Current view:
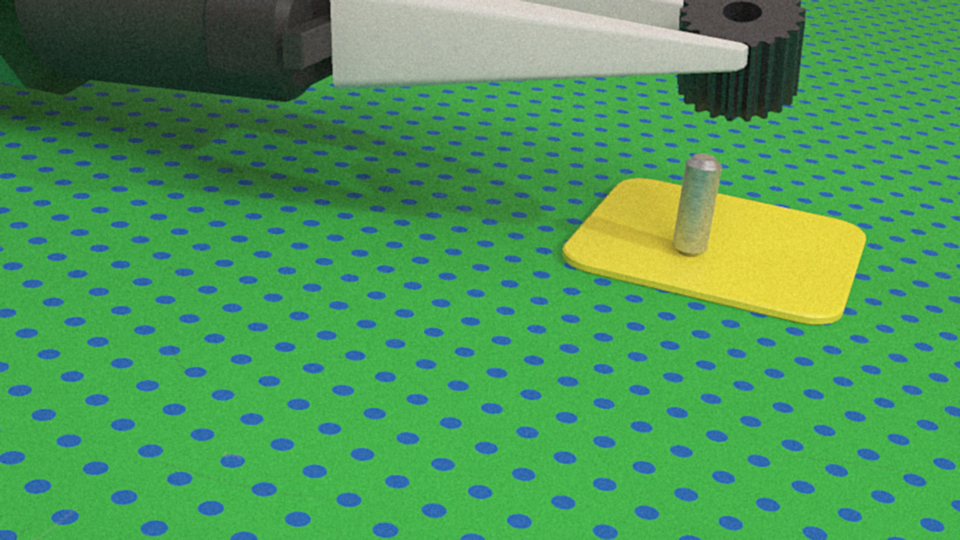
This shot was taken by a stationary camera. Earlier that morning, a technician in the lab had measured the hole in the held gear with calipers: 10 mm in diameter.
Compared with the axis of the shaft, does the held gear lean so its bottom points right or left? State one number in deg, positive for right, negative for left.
5
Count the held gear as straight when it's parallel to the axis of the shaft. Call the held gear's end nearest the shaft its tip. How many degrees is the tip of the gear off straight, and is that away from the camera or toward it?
20°, away from the camera
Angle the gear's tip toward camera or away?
toward
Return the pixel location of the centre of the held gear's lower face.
[737, 86]
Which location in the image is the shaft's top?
[705, 157]
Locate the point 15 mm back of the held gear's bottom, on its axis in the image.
[740, 38]
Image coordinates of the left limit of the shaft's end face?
[694, 155]
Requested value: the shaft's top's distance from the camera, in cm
37.2 cm
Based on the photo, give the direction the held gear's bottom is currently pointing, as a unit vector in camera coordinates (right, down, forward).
[0.07, 0.73, 0.68]
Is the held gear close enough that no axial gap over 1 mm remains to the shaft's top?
no
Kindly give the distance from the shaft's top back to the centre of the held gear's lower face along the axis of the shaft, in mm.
21 mm
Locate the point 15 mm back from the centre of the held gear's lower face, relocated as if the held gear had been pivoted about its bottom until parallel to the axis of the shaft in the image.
[746, 30]
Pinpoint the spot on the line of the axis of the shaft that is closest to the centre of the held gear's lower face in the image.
[717, 84]
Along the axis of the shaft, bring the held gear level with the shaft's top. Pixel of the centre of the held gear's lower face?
[723, 159]
